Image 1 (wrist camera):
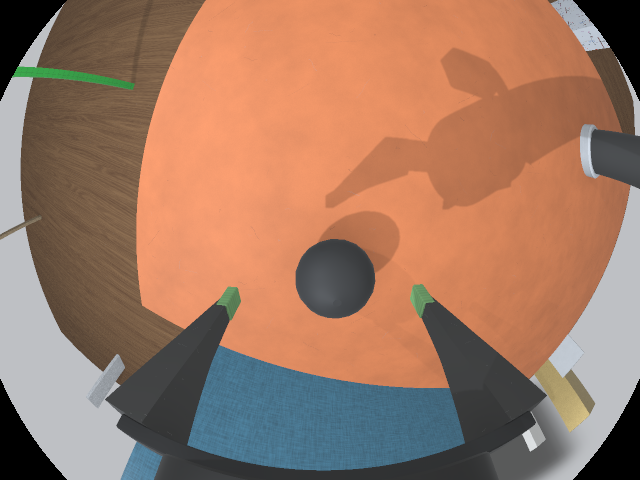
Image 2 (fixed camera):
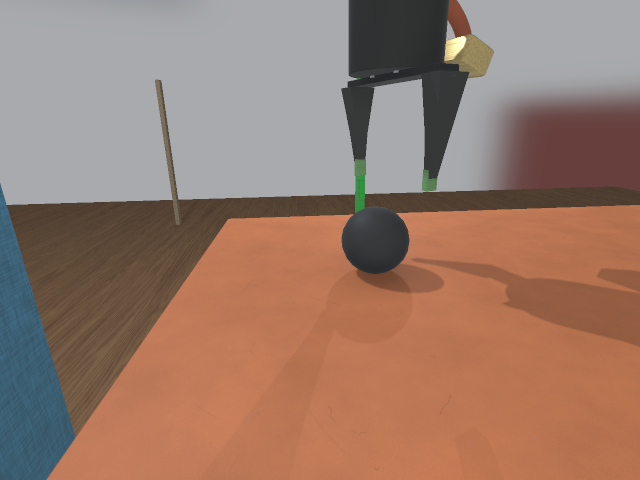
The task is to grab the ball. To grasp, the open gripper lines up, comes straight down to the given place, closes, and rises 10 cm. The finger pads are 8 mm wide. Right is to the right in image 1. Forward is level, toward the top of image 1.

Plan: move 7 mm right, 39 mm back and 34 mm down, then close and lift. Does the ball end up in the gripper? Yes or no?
No

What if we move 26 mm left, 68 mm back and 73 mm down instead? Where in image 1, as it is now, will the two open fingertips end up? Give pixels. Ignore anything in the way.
[250, 306] and [346, 307]

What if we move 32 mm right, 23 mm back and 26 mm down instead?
[301, 301] and [431, 295]
